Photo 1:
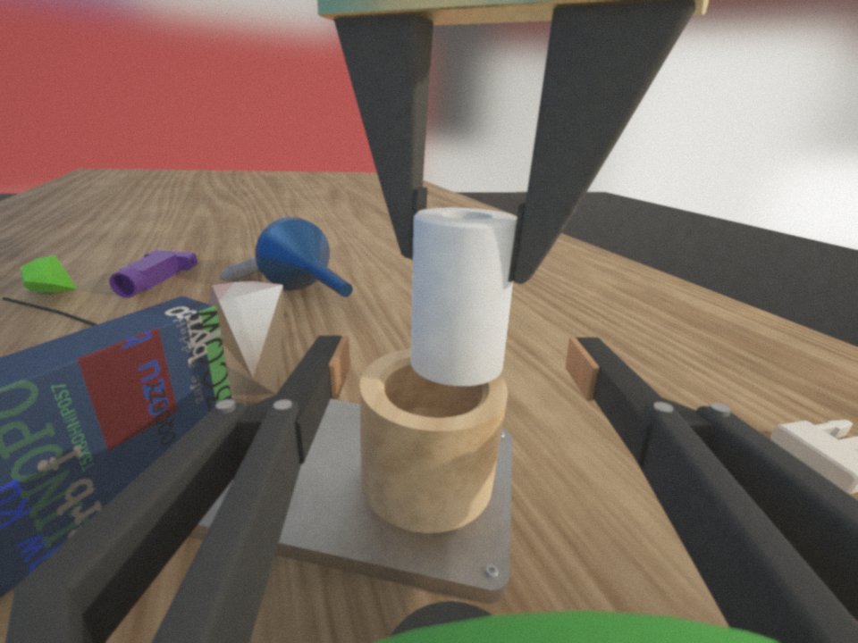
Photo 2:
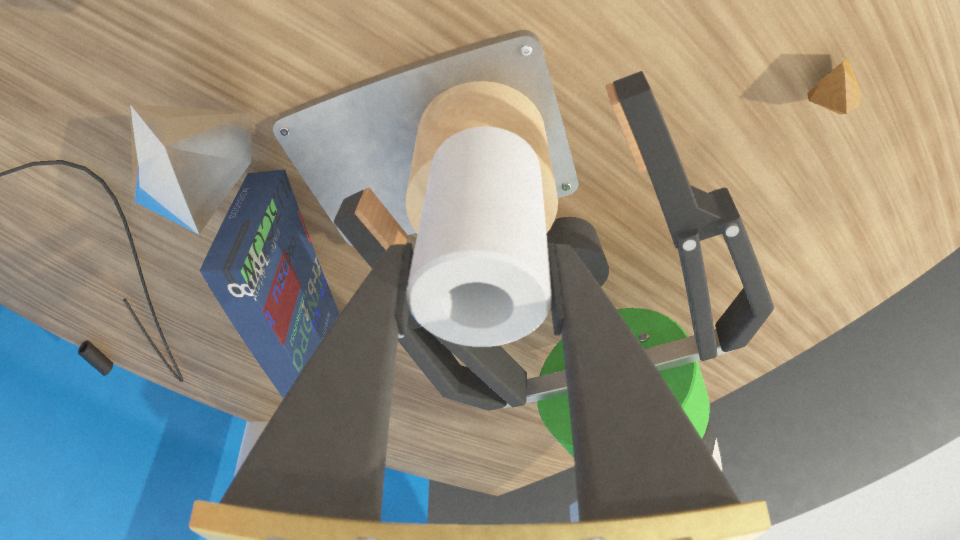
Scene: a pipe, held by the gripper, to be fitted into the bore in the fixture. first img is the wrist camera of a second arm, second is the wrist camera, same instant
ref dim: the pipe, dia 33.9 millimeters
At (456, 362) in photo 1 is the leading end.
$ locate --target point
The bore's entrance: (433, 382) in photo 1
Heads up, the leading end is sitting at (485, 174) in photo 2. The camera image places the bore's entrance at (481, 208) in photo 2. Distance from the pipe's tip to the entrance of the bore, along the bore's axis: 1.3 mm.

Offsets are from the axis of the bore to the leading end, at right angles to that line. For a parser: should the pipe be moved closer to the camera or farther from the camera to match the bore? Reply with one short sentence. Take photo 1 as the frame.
It should be moved closer to the camera.
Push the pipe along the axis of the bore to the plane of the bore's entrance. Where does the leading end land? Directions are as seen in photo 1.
(456, 365)
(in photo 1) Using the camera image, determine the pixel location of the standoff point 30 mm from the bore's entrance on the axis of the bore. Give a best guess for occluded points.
(440, 302)
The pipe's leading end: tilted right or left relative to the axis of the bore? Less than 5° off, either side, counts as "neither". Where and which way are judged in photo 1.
neither
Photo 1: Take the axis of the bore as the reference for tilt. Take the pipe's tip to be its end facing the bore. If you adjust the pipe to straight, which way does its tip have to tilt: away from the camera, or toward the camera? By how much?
Away from the camera, 3 degrees
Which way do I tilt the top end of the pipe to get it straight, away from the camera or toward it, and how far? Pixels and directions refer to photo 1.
Toward the camera, 3 degrees
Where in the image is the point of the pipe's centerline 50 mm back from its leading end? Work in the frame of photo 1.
(466, 225)
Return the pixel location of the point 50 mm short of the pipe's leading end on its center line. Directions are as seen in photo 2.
(478, 295)
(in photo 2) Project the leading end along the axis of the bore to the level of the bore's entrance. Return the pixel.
(485, 171)
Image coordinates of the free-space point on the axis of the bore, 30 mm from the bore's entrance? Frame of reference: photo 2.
(482, 275)
